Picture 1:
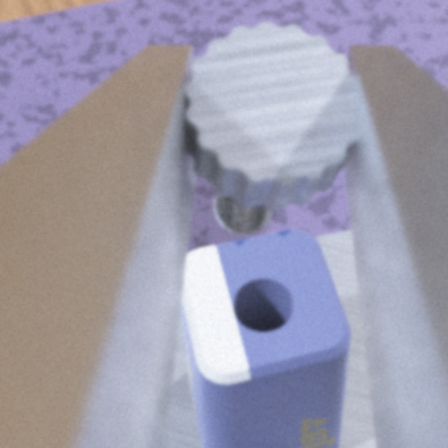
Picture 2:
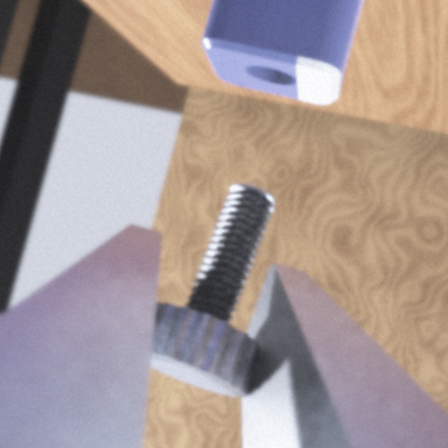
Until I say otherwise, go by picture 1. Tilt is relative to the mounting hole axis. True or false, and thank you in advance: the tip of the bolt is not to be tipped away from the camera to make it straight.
True

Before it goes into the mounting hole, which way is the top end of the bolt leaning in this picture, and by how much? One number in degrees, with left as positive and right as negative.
-7°

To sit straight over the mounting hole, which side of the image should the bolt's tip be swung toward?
Right

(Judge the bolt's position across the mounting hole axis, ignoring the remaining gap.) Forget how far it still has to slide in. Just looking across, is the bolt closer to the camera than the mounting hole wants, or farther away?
farther away

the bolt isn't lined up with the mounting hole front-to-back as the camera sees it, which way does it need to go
forward, toward the camera

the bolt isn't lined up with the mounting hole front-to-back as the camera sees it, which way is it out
back, away from the camera

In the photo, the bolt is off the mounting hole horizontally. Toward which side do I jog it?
The right side
